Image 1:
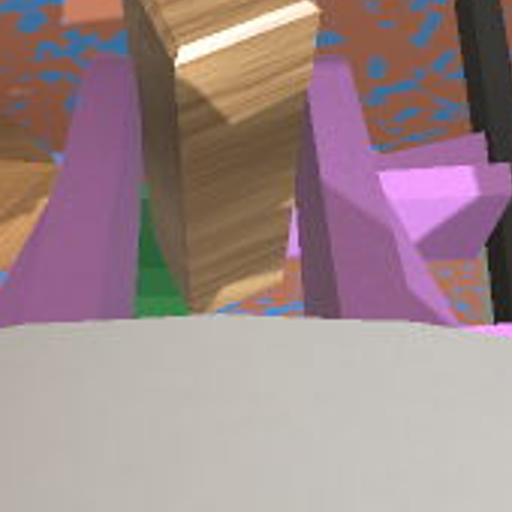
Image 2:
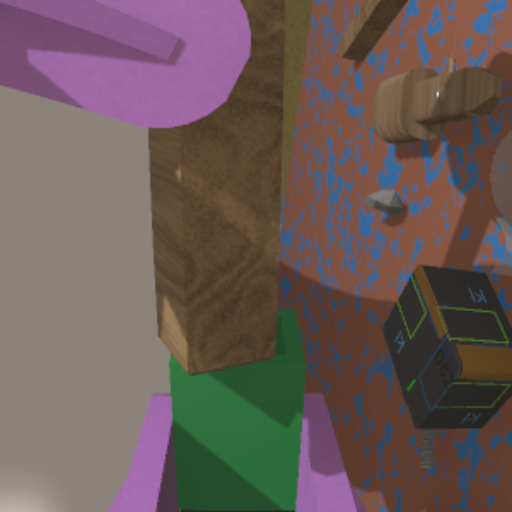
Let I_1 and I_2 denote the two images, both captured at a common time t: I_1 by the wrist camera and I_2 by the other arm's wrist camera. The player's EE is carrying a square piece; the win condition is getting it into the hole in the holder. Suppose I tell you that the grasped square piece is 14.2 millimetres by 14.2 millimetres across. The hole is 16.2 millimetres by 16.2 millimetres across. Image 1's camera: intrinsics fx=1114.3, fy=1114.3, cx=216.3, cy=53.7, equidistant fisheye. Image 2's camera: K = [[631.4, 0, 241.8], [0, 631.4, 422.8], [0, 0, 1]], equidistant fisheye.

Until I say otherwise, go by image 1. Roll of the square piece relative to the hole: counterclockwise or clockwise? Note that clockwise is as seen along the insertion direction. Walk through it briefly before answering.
Across its tip, its midline runs from (179, 278) to (255, 246)
Matched to the hole, that would run from (176, 262) to (259, 261)
So it's rolled about 24° counterclockwise
So: Counterclockwise
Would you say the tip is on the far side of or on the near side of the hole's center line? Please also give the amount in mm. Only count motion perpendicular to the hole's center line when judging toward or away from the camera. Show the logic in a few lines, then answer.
Image 1: tip at (217, 262), hole at (135, 246)
Image 2: tip at (214, 350), hole at (237, 333)
Let g be the gap along the axis, d the offset away from image 1's camera, and s the offset to the right in image 1
s ≈ 11.9 mm
In image 1 it looks -4.4 mm out along the axis: 0.38 g + 0.92 d - 0.09 s = -4.4
In image 2 it looks -2.7 mm out along the axis: 0.9 g + 0.04 d - 0.43 s = -2.7
Solving: g = 2.9 mm, d = -4.8 mm
So: 4.8 mm to the near side
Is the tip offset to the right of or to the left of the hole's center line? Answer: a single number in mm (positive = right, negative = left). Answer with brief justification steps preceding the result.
Tip at (217, 262), hole at (135, 246)
Gap along the axis ≈ 2.9 mm
Pushed straight in, it lands at (217, 268)
Its miss has a component of 79.4 px right
Scale that way ≈ 6.68 px/mm
Offset = 79.4 / 6.68 = 11.9 mm
So: 11.9
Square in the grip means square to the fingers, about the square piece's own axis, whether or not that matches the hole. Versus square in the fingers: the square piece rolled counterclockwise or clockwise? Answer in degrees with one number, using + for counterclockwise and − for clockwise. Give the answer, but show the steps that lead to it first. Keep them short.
Across its tip, its midline runs from (179, 278) to (255, 246)
Square in the fingers, that would run from (176, 262) to (259, 261)
So it's rolled about 24° counterclockwise
So: 24
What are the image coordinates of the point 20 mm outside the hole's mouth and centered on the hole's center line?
(125, 191)
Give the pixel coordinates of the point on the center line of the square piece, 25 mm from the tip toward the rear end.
(217, 191)
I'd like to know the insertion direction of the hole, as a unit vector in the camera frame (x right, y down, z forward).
[0.00, 0.53, 0.85]
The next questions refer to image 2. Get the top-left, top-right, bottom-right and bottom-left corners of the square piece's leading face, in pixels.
(165, 342), (234, 329), (266, 360), (191, 375)
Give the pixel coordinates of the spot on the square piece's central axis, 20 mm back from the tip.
(213, 228)
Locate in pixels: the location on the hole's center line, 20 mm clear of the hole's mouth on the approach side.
(238, 224)
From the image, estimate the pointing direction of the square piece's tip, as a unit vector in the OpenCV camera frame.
[-0.01, 0.83, 0.55]
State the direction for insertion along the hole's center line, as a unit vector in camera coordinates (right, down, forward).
[-0.01, 0.83, 0.55]
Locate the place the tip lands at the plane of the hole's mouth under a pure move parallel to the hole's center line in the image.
(215, 366)
